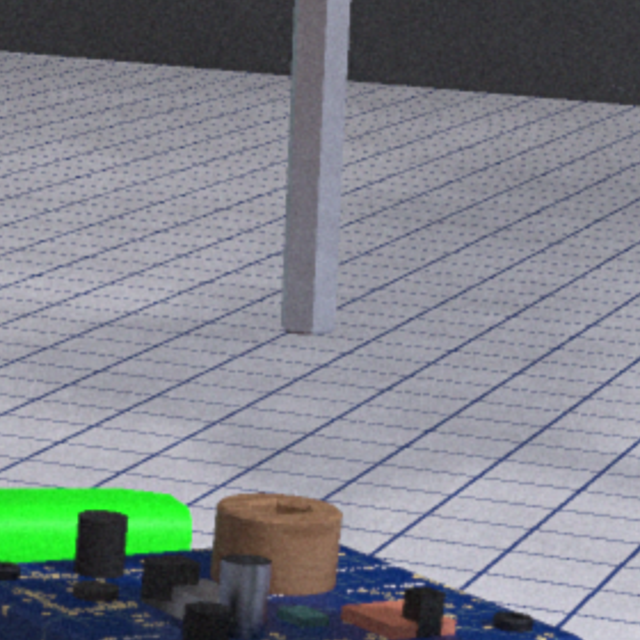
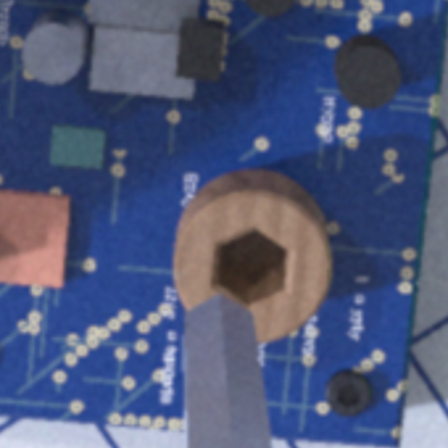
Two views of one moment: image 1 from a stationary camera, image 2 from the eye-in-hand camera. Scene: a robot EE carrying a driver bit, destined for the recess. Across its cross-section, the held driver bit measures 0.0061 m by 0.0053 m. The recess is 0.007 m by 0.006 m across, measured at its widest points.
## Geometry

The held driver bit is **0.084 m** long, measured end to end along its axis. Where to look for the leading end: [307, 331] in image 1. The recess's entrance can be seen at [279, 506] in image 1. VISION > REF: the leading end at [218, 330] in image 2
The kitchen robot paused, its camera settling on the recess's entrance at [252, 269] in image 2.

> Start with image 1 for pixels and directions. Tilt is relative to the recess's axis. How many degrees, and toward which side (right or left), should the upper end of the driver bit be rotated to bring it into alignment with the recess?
3° to the right
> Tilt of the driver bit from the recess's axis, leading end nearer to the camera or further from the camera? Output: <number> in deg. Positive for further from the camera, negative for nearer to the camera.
0
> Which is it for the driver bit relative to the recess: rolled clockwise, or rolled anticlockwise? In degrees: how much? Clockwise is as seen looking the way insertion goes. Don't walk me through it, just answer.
4 degrees anticlockwise
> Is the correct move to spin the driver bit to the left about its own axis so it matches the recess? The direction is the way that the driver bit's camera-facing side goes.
Yes
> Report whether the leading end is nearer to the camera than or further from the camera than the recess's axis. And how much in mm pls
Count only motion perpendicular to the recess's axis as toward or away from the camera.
2.7 mm nearer
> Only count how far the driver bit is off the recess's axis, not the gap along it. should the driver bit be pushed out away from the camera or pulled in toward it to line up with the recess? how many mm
pushed out away from the camera, 2.7 mm
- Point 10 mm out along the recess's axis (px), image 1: [288, 416]
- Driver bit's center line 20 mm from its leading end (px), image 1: [315, 143]
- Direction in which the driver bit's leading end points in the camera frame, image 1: [0.01, 0.95, 0.30]
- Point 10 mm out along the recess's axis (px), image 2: [253, 303]
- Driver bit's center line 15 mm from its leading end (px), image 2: [222, 389]
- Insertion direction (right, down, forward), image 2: [-0.06, -0.17, 0.98]
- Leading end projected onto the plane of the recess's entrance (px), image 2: [221, 259]
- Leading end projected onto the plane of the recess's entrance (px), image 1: [289, 512]
